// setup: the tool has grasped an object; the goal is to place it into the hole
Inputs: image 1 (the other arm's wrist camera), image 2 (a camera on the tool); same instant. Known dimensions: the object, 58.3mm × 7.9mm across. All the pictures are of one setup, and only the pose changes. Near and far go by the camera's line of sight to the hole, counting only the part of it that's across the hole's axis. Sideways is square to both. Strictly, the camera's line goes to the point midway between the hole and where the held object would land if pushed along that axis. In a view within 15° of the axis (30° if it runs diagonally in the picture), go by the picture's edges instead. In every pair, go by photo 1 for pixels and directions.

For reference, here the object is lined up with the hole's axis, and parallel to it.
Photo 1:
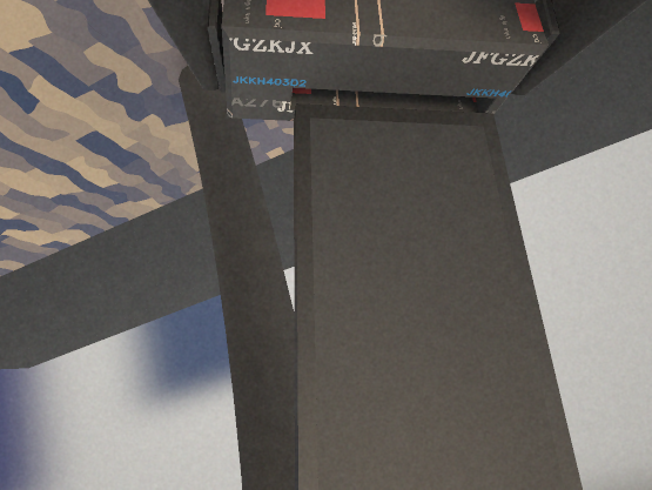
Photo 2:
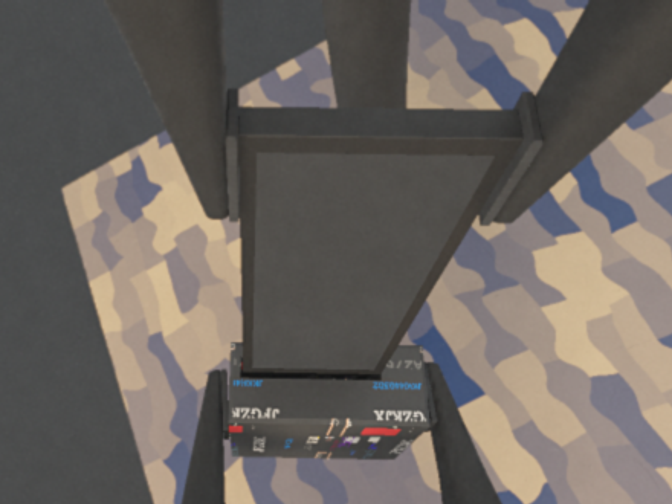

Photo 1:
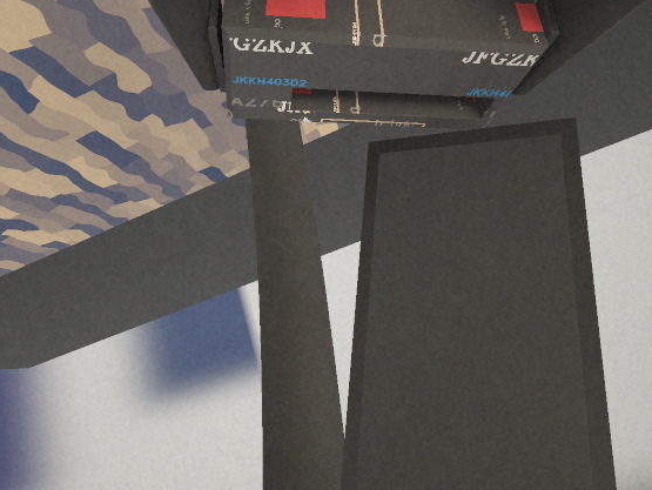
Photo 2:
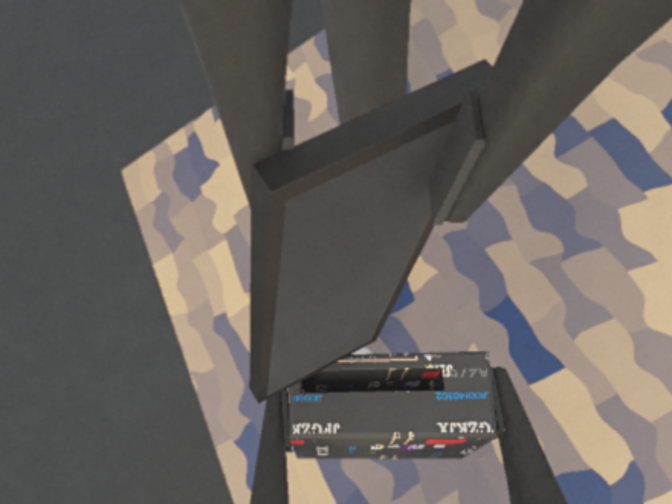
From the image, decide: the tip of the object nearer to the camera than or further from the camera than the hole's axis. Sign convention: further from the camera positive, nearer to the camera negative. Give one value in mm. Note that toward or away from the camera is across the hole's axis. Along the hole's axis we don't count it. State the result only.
15
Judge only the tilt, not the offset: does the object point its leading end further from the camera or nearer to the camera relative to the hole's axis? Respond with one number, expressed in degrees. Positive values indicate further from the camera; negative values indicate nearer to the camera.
-1.3
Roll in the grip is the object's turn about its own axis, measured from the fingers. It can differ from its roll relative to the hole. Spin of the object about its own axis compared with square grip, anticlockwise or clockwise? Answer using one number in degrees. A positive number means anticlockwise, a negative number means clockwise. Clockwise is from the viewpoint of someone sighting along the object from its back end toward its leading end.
30.3
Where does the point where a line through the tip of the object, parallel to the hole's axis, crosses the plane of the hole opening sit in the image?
[460, 119]

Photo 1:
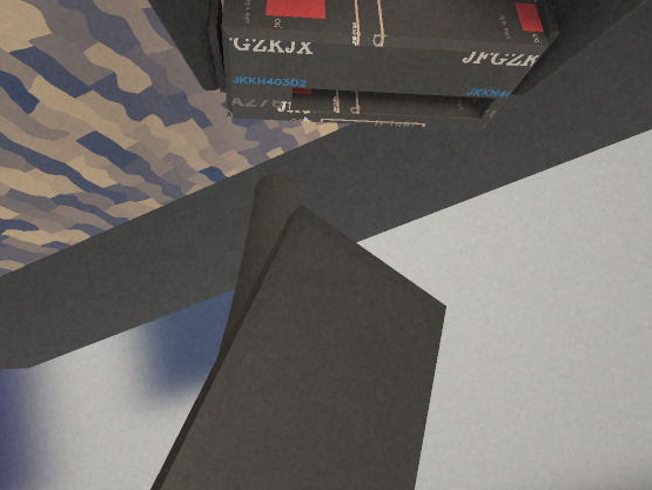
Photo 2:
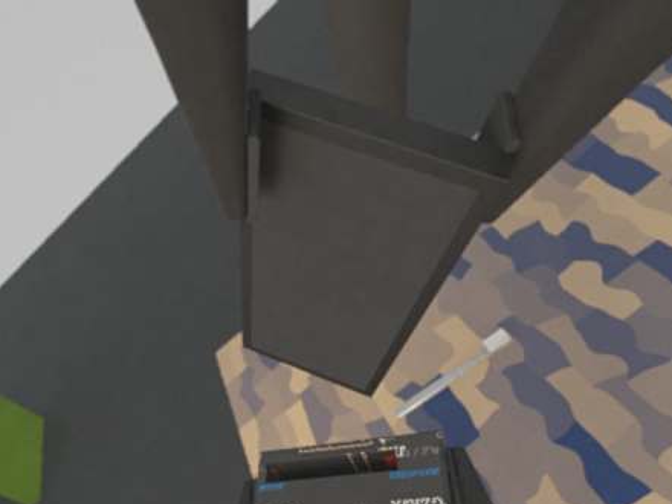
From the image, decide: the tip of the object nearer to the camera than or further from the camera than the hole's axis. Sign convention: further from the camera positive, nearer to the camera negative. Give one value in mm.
27
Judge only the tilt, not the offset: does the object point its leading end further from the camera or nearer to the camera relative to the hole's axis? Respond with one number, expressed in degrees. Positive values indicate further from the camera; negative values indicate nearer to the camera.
20.4
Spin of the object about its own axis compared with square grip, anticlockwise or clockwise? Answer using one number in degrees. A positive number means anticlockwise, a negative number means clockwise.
-22.2
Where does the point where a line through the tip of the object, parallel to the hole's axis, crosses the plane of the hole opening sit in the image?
[360, 155]

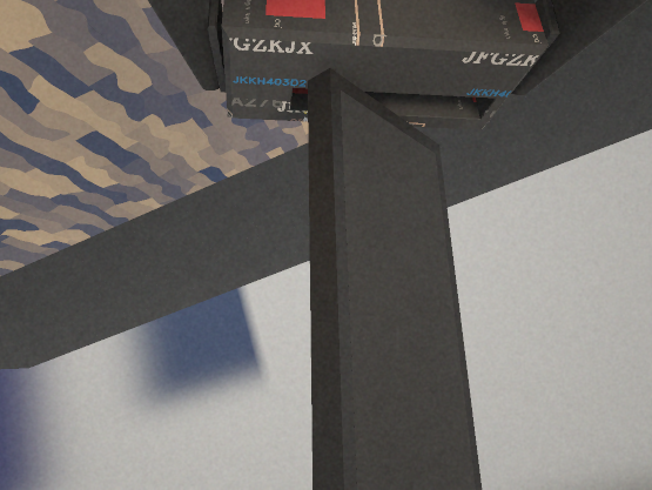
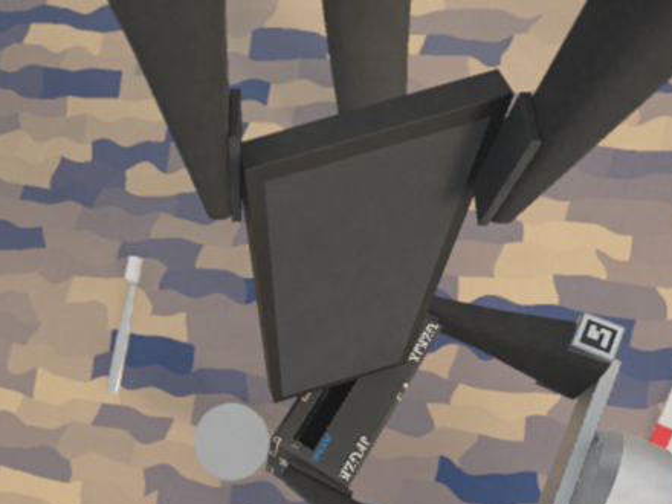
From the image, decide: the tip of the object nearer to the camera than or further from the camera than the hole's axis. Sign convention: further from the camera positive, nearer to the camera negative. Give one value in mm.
2
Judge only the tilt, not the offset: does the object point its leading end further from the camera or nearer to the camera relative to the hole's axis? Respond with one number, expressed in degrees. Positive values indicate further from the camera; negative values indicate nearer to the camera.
-5.3
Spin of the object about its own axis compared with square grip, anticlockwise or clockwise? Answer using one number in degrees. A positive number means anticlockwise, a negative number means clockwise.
17.1
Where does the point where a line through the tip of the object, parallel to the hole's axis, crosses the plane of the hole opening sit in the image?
[380, 109]
